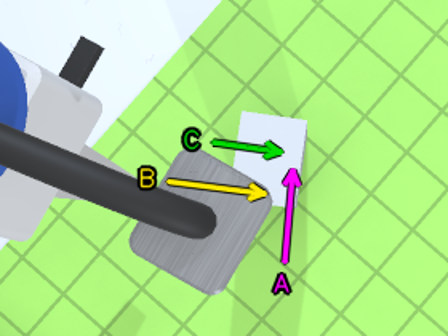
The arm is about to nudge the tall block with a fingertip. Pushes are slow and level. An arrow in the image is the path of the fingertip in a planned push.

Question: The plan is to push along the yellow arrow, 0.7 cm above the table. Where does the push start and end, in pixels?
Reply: From (168, 181) to (263, 193)

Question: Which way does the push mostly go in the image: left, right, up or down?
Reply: right

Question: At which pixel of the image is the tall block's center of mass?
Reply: (271, 163)

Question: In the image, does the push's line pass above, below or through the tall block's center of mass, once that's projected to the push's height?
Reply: Below it

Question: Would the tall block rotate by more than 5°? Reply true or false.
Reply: true
